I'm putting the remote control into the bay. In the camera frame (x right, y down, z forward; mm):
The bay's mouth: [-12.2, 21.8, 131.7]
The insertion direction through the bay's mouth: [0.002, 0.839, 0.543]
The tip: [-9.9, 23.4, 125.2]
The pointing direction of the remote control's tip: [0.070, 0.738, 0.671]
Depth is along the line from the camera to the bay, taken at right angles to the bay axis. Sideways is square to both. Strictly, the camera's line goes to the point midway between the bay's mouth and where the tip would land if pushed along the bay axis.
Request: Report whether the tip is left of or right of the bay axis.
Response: right

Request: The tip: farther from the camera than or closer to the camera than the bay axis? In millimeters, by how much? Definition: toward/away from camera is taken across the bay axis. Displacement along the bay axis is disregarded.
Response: closer, 7 mm

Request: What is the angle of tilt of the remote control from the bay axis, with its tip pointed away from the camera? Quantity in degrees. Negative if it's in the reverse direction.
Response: 9
